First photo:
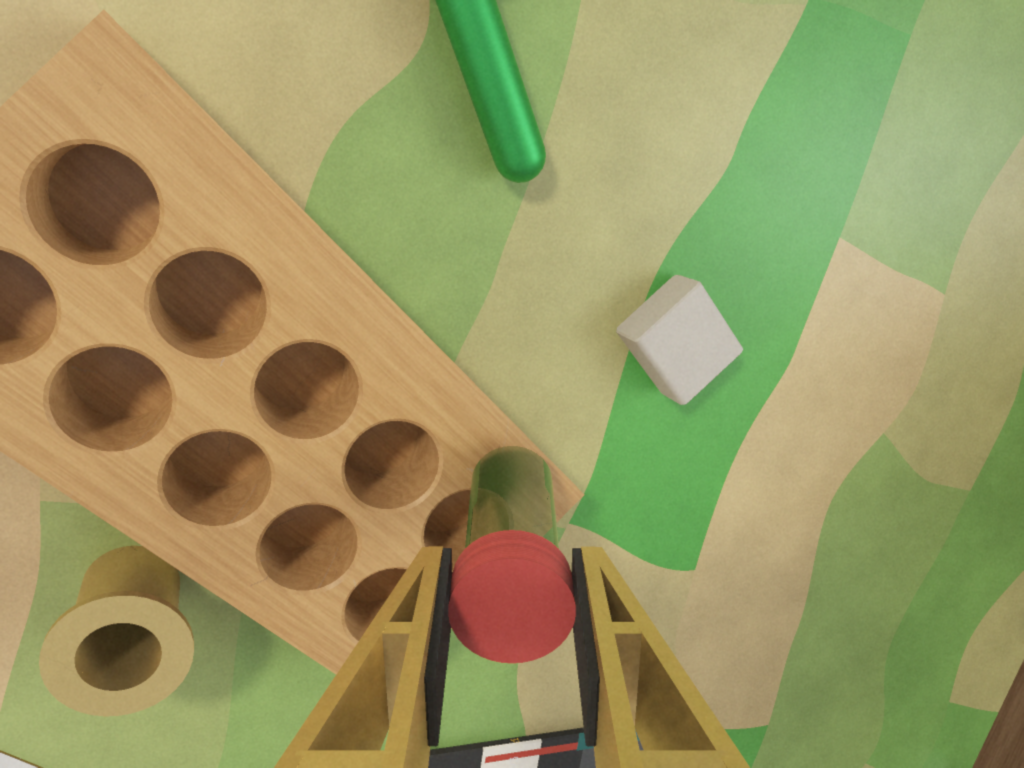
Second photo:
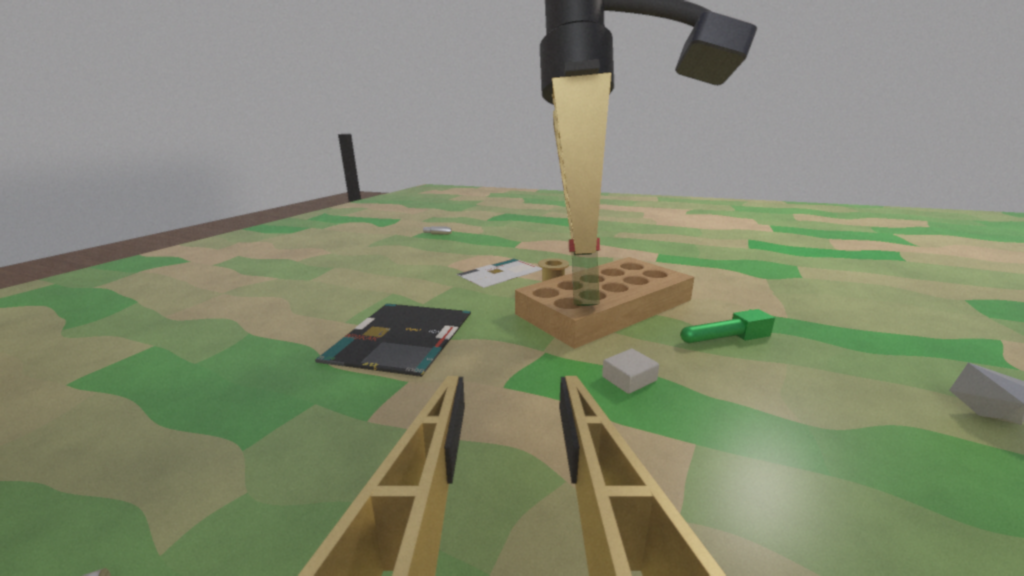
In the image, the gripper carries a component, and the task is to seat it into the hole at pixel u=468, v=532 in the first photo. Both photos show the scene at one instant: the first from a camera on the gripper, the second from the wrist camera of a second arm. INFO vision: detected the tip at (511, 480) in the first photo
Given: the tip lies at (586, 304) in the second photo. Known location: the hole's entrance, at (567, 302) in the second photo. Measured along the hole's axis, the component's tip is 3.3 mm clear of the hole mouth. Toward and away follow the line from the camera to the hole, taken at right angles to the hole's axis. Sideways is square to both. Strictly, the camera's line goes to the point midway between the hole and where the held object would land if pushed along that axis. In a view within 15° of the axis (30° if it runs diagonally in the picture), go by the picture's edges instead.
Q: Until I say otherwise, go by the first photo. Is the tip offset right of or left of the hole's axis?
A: Right

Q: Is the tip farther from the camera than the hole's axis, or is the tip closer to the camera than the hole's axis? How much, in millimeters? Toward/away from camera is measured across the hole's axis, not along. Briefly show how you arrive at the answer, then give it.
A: The first photo: tip at (511, 480), hole at (468, 532)
The second photo: tip at (586, 304), hole at (567, 302)
Let g be the gap along the axis, d the offset away from the first photo's camera, and s the offset to the right in the first photo
s ≈ 16.8 mm
In the first photo it looks -4.9 mm out along the axis: 0.54 g + 0.84 d - 0.06 s = -4.9
In the second photo it looks -1.1 mm out along the axis: 0.91 g - 0.22 d - 0.34 s = -1.1
Solving: g = 3.4 mm, d = -6.8 mm
Answer: 6.8 mm closer

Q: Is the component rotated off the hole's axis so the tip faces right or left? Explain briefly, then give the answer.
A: Tip at (511, 480)
50 mm back along its center line: (511, 605)
If it were straight, that would be at (598, 582)
The difference has a component of 83.4 px left
At about 5.15 px/mm, that's 83.4 / 5.15 = 16.2 mm
Its back end leans asin(16.2 / 50) = 19° that way, so its tip points right
Answer: Right

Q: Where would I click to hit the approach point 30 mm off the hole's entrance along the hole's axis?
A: (507, 594)

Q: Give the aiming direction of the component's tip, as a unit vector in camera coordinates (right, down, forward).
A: [0.00, -0.37, 0.93]

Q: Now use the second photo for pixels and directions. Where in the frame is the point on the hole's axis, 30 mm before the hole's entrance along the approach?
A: (568, 268)

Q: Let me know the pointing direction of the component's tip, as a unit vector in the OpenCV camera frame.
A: [0.05, 1.00, 0.03]

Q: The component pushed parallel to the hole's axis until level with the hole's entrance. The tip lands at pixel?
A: (586, 308)

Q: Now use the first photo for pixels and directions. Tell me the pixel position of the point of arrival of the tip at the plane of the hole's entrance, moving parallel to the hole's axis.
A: (507, 474)

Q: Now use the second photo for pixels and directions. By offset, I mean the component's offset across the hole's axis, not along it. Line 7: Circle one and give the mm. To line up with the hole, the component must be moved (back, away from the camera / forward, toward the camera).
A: Back, away from the camera, 10.0 mm

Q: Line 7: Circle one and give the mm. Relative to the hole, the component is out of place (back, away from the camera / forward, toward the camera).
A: Forward, toward the camera, 10.0 mm
